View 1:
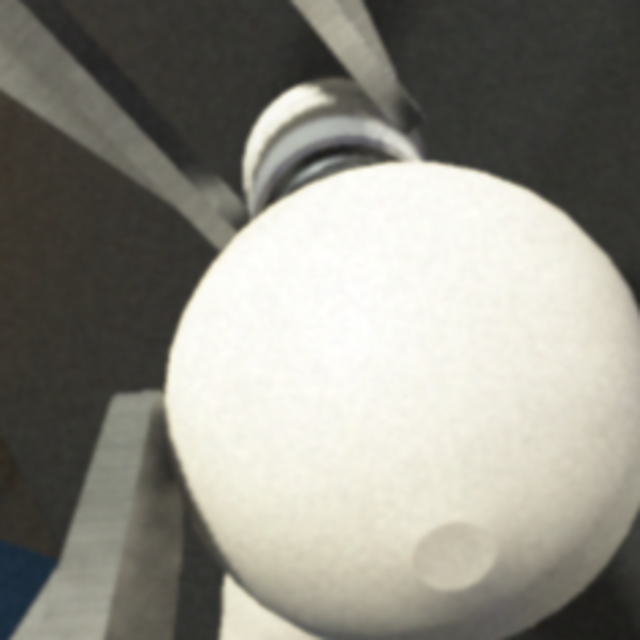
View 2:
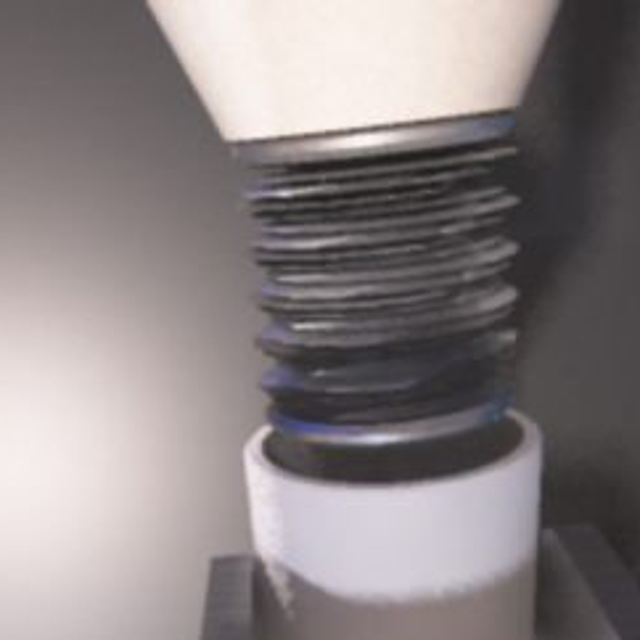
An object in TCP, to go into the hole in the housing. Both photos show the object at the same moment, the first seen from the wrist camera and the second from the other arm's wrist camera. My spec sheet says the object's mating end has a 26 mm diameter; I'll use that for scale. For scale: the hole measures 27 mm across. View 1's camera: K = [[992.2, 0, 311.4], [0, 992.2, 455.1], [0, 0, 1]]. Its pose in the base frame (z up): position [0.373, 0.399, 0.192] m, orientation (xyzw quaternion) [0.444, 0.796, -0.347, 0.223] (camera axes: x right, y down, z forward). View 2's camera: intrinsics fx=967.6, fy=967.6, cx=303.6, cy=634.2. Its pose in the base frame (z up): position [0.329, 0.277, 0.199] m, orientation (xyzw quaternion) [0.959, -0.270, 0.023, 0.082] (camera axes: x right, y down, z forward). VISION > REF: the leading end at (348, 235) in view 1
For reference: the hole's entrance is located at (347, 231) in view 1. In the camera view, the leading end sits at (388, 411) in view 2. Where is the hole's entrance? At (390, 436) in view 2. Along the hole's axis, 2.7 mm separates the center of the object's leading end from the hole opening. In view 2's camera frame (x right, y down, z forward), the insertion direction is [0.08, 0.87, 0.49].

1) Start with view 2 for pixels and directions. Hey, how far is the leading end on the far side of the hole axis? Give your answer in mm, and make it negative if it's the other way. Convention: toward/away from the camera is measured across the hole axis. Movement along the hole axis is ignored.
-0.1
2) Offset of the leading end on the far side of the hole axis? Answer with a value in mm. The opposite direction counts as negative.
-0.1
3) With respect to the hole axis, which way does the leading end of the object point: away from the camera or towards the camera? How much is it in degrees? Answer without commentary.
1° towards
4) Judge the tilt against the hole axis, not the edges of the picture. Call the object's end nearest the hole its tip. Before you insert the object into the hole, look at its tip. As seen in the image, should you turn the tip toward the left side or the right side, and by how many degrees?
The left side, 2 degrees
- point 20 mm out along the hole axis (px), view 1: (357, 277)
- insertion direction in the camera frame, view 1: [-0.04, -0.52, 0.85]
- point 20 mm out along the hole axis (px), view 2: (383, 227)
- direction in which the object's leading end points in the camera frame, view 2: [0.11, 0.88, 0.47]
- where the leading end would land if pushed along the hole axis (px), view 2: (389, 436)
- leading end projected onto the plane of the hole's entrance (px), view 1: (347, 230)
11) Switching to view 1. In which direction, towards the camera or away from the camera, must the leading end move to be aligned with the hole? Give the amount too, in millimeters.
0.2 mm away
